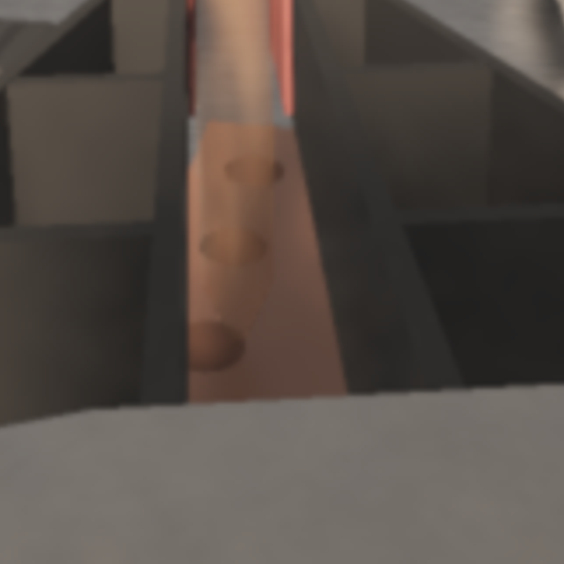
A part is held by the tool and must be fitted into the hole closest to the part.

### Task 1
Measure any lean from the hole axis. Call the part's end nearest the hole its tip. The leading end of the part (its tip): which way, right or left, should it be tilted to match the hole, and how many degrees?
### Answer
Left, 2.0°
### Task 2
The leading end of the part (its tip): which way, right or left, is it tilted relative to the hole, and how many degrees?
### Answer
Right, 2.0°
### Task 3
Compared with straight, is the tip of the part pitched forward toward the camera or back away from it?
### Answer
The tip is pitched forward toward the camera.
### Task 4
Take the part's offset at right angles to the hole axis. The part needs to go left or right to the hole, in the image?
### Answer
Left
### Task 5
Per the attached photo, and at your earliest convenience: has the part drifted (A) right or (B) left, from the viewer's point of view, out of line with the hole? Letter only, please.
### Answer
A
